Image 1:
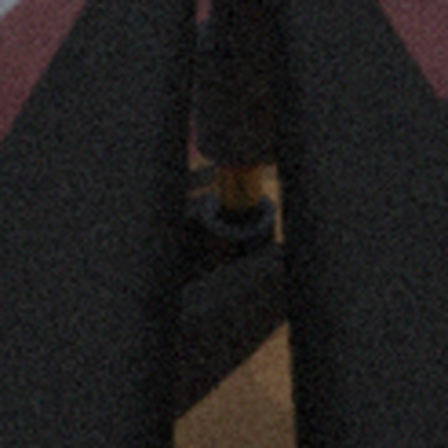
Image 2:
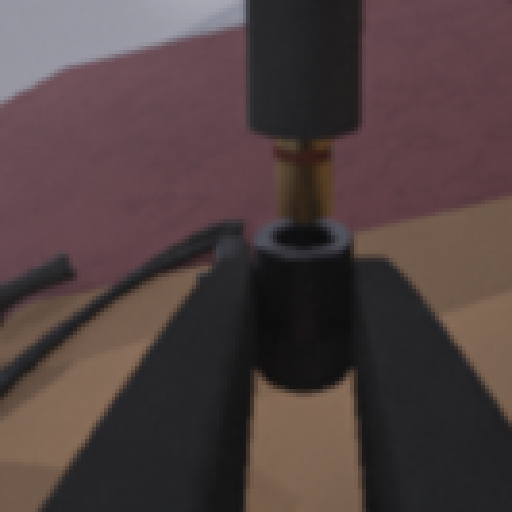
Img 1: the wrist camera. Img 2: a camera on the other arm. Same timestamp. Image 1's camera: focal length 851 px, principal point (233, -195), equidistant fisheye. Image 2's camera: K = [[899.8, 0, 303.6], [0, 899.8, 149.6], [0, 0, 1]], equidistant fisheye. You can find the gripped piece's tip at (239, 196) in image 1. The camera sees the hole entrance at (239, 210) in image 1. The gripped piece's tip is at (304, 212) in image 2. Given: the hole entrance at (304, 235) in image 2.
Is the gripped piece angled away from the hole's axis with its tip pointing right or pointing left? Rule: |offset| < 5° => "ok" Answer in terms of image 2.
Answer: ok
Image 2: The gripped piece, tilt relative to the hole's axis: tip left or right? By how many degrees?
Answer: 0°
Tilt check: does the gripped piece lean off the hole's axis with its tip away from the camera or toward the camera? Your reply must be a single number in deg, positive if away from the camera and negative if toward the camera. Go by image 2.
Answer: 0
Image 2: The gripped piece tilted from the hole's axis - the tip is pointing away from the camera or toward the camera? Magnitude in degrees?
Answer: 0°
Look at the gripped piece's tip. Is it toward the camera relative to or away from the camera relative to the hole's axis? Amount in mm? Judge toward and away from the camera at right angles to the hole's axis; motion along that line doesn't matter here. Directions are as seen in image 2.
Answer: 0 mm
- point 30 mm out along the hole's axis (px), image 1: (238, 86)
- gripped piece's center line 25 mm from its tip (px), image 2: (304, 49)
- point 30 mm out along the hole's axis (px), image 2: (304, 40)
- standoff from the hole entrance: 4 mm
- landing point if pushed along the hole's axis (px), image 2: (304, 235)
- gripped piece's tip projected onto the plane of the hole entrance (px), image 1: (239, 210)
